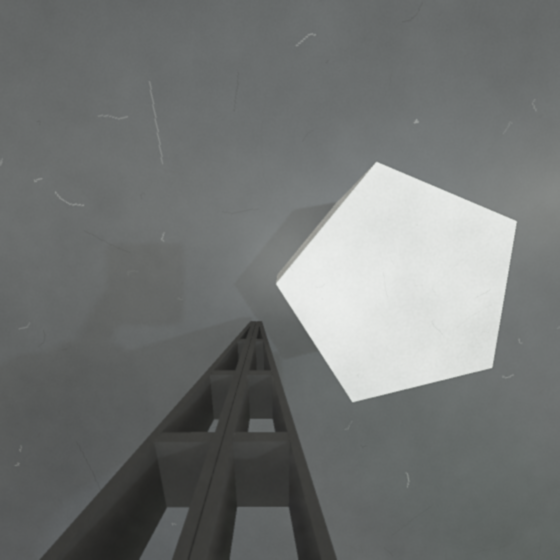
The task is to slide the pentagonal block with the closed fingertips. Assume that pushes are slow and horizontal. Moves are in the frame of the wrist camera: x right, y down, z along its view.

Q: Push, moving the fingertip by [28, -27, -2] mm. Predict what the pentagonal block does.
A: It slides, and turns clockwise by about 15° (seen from above).

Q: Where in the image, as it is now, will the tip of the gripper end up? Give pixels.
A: [310, 281]
